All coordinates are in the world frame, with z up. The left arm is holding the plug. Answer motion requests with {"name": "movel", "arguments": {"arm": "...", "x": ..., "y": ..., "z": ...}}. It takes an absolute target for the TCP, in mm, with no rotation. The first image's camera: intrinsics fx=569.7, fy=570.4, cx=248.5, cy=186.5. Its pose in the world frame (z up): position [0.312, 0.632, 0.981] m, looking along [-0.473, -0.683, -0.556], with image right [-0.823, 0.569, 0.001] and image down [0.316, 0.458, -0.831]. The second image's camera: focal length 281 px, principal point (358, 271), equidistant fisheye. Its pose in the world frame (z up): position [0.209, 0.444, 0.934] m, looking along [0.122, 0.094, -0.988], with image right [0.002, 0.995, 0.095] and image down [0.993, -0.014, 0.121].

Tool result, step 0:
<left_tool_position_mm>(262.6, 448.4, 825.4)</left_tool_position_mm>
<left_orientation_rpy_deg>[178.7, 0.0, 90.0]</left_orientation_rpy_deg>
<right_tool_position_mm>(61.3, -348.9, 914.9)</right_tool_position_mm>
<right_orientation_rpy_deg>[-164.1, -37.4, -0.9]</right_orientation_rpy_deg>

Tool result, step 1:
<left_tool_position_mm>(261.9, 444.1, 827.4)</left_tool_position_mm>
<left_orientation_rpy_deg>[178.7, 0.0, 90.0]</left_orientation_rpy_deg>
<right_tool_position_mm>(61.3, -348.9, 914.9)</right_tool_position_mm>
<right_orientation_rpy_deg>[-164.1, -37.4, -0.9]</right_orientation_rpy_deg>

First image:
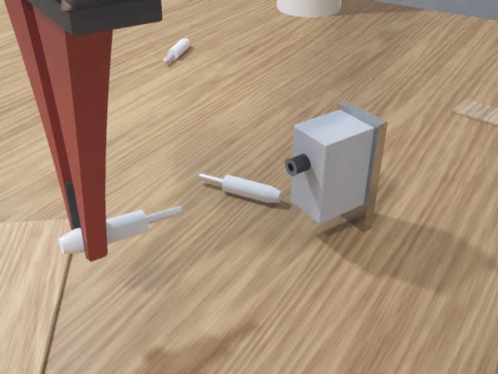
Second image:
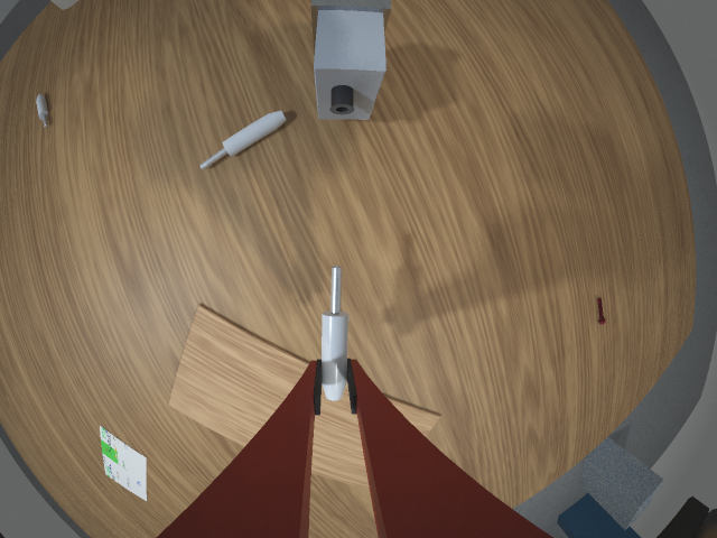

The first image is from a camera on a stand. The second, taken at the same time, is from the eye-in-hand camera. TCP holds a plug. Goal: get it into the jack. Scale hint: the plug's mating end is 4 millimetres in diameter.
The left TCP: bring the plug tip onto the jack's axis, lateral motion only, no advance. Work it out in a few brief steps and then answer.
Now at (261.9, 444.1, 827.4)
Move by (0.0, 1.6, 1.8)
x: 261.9 + 0.0 = 261.9
y: 444.1 + 1.6 = 445.7
z: 827.4 + 1.8 = 829.2
So: {"name": "movel", "arguments": {"arm": "left", "x": 261.9, "y": 445.7, "z": 829.2}}
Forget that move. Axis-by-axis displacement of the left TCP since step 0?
(-0.7, -4.3, 2.0)
